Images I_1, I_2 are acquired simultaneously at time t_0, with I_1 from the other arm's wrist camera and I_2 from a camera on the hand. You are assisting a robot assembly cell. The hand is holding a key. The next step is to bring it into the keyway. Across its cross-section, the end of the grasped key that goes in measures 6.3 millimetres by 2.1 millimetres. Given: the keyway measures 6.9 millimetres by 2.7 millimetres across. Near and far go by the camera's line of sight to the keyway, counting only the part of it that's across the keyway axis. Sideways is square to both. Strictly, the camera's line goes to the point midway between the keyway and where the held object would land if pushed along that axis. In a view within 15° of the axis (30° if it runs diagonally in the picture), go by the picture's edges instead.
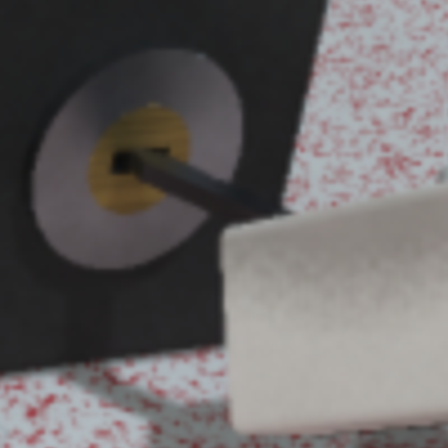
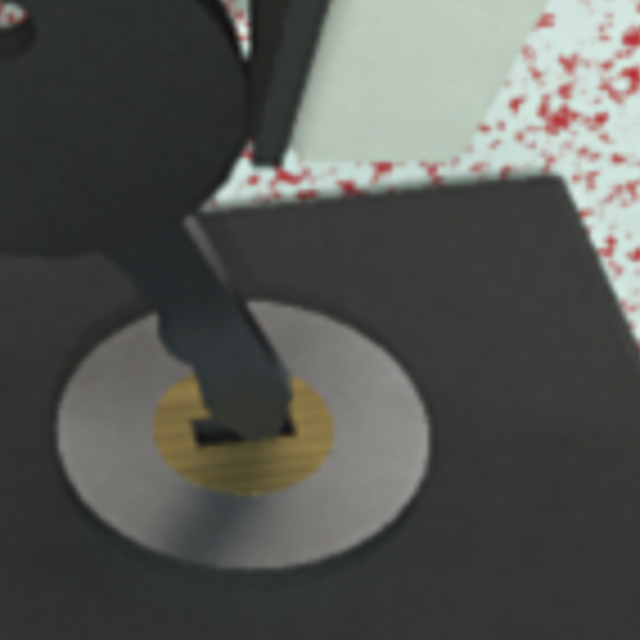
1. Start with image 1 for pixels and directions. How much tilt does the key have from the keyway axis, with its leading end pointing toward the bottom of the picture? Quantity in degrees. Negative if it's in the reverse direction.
+14
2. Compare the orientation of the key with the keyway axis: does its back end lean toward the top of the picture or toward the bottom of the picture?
up
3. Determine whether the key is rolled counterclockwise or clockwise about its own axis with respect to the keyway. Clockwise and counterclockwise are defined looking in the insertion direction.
clockwise
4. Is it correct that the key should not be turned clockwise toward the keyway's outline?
Yes
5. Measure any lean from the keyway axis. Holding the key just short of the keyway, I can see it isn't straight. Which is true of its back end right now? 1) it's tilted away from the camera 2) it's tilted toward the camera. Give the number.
1
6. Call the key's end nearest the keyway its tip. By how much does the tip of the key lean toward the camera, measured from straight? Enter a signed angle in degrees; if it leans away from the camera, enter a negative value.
22°
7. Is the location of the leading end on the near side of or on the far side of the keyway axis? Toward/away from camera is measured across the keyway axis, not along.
near side
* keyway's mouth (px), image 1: [139, 160]
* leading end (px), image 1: [133, 157]
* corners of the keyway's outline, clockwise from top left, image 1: [113, 151], [170, 146], [165, 170], [108, 175]
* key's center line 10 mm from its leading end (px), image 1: [217, 194]
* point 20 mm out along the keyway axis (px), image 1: [250, 250]
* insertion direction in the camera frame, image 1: [-0.43, -0.42, 0.80]
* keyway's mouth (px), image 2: [243, 428]
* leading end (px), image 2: [265, 427]
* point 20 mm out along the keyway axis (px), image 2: [257, 199]
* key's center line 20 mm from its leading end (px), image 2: [140, 233]
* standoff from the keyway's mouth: 0.0006 m
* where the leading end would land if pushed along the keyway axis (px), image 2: [264, 433]
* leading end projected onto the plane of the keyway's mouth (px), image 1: [130, 155]
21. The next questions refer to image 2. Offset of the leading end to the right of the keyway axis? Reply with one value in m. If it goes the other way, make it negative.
+0.0015
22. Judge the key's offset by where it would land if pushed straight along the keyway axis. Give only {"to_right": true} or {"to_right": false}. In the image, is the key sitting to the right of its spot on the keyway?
{"to_right": true}
